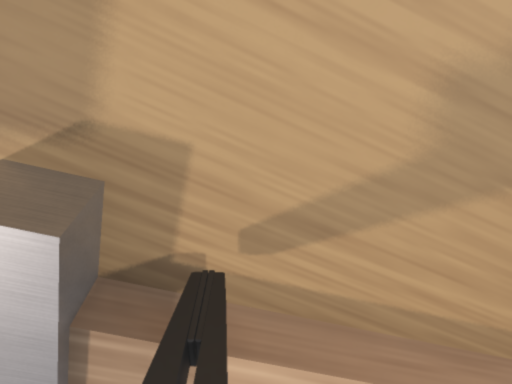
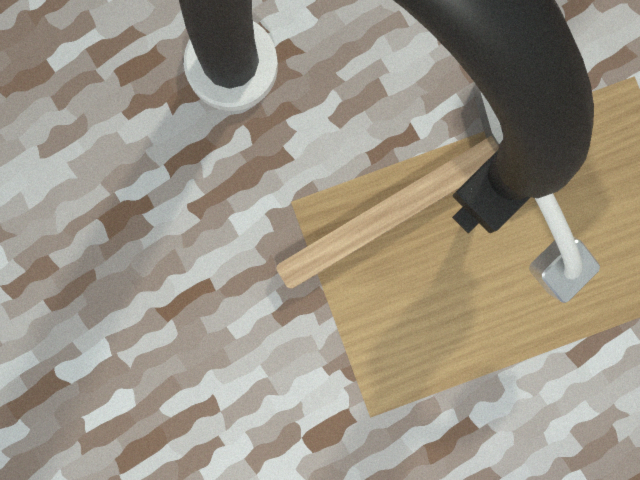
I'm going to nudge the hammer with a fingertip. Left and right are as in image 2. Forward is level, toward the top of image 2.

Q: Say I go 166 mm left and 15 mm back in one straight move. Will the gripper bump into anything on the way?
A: Yes
